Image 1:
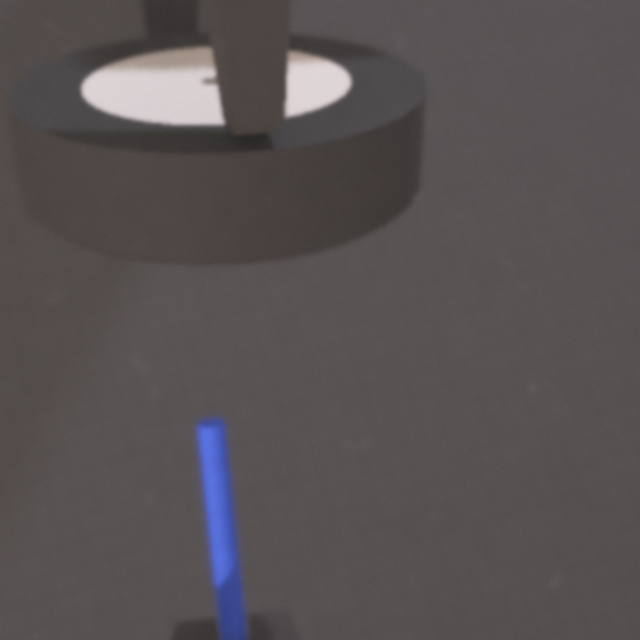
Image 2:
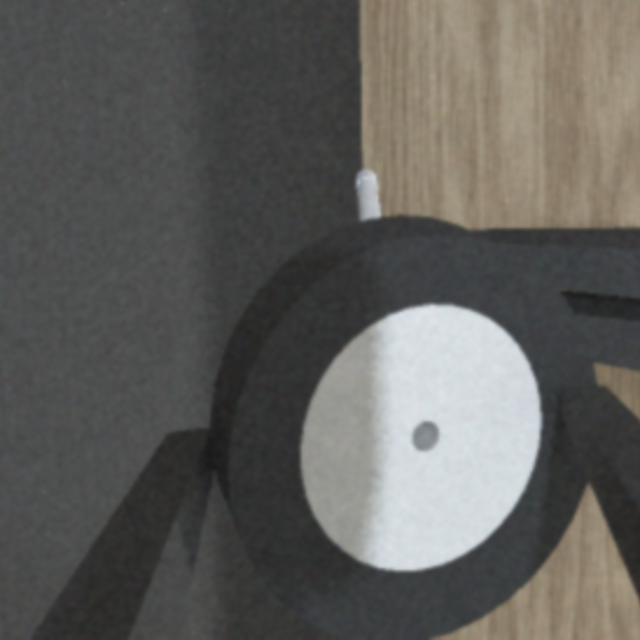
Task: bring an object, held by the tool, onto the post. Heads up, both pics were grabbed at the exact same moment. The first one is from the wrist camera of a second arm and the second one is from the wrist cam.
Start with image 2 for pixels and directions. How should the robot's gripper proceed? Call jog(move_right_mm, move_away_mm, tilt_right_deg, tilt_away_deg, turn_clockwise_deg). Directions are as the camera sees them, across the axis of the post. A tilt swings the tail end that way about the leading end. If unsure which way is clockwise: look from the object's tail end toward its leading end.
jog(-0.2, 4.7, -18, 0, 0)
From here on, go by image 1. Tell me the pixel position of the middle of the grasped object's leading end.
[218, 176]
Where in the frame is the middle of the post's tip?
[211, 422]
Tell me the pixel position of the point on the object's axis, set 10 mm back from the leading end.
[216, 108]
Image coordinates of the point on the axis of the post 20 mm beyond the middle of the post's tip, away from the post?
[196, 285]
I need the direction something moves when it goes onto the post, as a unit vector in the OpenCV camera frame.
[0.10, 0.99, 0.11]
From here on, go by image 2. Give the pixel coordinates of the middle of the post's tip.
[382, 338]
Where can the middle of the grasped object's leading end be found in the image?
[390, 397]
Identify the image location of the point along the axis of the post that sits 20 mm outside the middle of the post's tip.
[387, 385]
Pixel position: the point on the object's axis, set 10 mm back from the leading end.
[415, 425]
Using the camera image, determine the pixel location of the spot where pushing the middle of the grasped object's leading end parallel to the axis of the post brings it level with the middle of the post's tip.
[381, 313]
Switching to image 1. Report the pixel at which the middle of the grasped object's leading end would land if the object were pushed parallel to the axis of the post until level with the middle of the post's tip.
[243, 418]
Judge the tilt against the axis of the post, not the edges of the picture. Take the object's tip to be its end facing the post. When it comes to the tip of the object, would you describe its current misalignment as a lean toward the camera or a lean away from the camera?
Away
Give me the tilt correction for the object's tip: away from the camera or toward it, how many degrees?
Toward the camera, 18°
